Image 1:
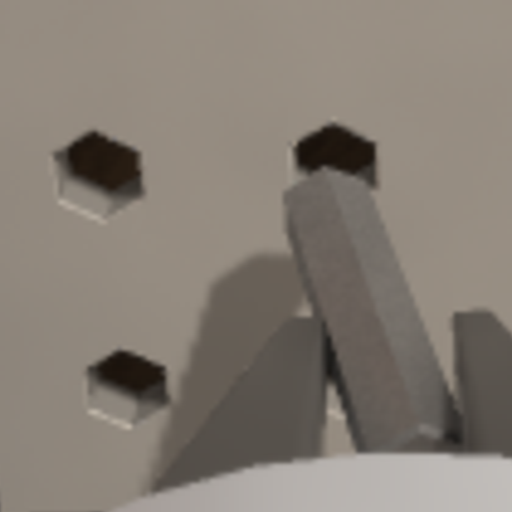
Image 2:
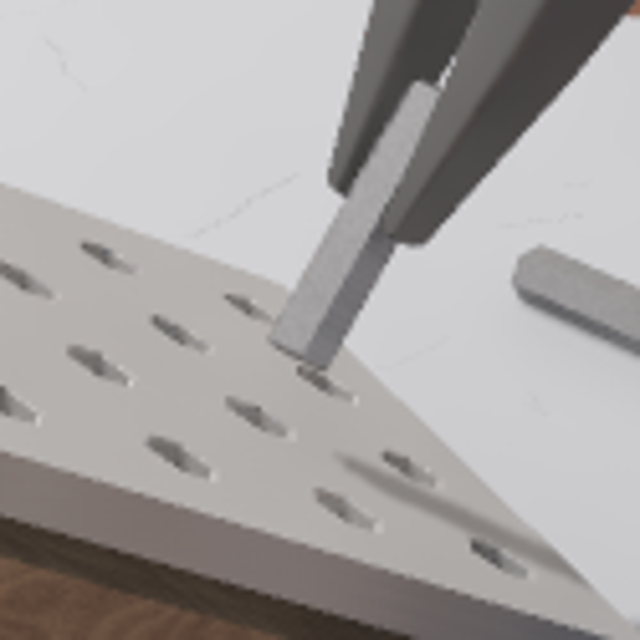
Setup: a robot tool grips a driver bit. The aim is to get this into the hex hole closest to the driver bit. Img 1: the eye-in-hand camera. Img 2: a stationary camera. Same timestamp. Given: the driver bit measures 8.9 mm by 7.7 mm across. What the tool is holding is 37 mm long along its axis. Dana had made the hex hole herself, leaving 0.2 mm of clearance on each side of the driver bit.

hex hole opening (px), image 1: (334, 168)

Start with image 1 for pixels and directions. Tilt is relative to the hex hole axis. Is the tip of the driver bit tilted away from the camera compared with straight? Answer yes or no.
no

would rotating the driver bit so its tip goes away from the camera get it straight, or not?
yes
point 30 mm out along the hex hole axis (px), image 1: (327, 320)
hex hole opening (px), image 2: (261, 418)
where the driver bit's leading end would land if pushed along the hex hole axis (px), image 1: (327, 164)
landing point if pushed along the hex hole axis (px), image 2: (260, 420)
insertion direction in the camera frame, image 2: [-0.46, 0.86, 0.20]

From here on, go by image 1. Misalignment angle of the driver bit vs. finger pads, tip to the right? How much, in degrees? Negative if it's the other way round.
-12

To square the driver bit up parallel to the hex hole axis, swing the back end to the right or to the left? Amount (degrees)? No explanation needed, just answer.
13 degrees left
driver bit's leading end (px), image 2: (294, 358)
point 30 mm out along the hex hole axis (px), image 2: (380, 204)
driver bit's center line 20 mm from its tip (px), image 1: (372, 336)
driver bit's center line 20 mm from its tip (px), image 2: (376, 213)

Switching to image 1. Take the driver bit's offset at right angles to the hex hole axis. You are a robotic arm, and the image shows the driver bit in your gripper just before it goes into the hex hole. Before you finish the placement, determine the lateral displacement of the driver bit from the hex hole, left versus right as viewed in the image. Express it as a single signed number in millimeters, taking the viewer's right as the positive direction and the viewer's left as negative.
-1 mm

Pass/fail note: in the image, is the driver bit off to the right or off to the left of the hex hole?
Off to the left
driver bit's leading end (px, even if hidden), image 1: (324, 203)

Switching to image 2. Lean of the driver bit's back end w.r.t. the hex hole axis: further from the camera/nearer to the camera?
further

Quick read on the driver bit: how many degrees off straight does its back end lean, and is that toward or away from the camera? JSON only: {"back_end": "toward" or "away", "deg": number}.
{"back_end": "away", "deg": 15}
